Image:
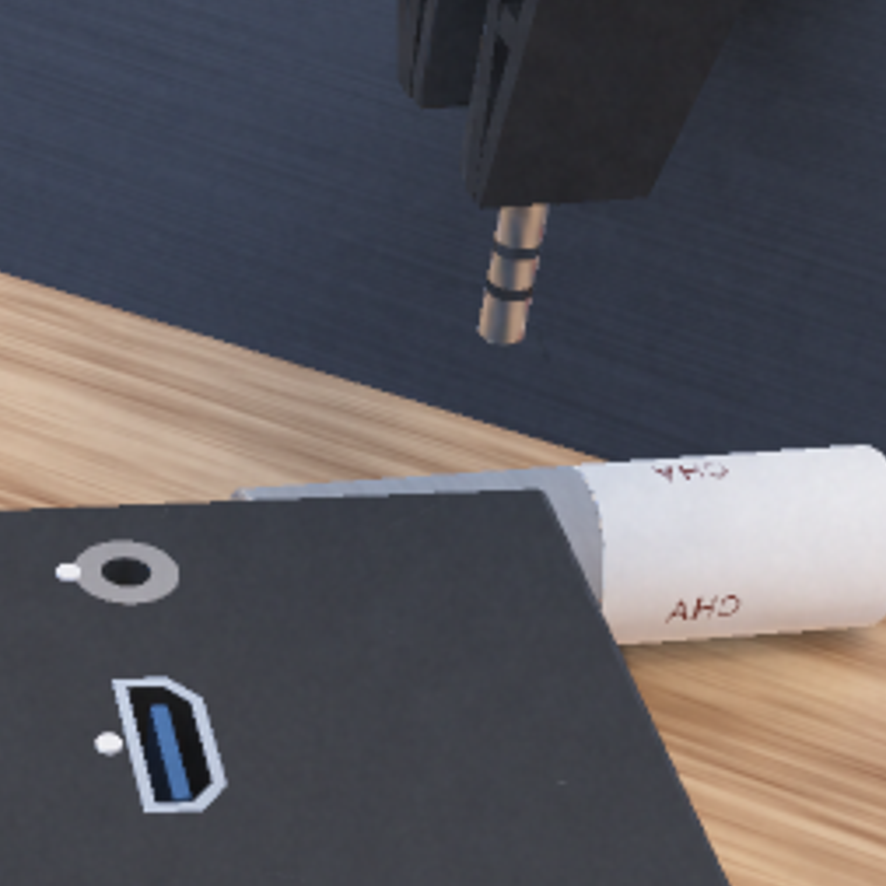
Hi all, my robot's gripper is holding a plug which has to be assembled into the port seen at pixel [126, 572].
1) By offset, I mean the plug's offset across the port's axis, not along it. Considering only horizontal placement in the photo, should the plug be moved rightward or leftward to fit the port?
It should be moved leftward.
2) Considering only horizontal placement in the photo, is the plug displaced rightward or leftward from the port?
It's displaced rightward.
